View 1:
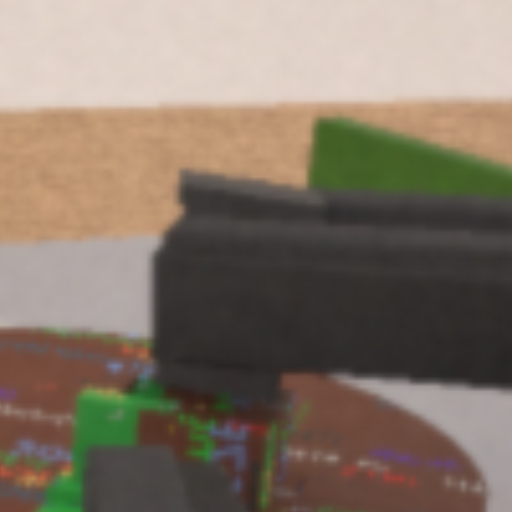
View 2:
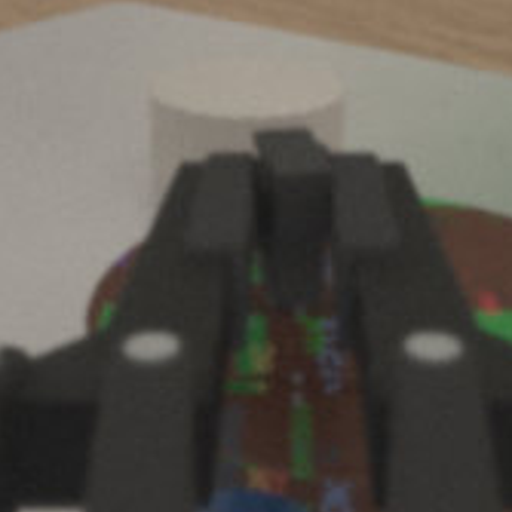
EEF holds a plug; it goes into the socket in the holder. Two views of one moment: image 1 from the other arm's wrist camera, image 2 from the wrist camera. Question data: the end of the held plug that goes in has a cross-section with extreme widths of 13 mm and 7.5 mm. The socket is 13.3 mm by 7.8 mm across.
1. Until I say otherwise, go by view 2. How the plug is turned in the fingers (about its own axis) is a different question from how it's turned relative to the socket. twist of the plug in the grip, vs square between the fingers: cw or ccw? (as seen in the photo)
ccw
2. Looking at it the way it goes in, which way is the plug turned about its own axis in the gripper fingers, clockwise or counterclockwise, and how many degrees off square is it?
14° counterclockwise
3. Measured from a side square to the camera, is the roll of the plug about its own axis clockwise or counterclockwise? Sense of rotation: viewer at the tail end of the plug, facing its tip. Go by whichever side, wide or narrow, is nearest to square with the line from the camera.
counterclockwise
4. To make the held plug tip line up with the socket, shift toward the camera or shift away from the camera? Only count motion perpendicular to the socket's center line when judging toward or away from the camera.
away
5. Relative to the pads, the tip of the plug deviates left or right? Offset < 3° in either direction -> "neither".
neither
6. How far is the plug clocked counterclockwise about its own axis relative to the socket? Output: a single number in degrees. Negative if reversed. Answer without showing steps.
13
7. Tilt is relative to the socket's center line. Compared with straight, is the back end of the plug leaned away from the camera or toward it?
Toward the camera
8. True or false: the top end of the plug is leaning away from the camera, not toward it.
False
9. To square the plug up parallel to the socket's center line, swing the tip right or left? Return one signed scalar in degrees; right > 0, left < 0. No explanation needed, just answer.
1
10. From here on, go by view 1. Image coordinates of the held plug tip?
[214, 385]
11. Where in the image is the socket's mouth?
[188, 394]
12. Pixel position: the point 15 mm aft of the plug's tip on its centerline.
[240, 246]
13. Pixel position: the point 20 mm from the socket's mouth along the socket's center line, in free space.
[208, 207]
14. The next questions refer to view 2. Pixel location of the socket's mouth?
[291, 282]
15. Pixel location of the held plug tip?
[288, 282]
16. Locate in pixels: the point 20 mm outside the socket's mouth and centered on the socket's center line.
[294, 156]
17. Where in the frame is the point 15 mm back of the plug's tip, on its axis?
[291, 190]
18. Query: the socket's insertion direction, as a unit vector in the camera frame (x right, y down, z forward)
[-0.02, 0.91, 0.42]
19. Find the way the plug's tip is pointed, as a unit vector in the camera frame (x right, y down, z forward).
[-0.03, 0.88, 0.48]
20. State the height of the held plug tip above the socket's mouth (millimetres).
1.5
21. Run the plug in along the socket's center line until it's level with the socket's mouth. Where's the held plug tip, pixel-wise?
[288, 291]
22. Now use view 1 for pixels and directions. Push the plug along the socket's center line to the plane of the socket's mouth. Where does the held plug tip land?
[212, 399]
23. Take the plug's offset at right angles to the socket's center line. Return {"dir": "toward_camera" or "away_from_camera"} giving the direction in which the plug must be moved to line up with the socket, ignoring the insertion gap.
{"dir": "away_from_camera"}
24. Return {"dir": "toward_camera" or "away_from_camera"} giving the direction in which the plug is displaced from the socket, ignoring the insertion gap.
{"dir": "toward_camera"}
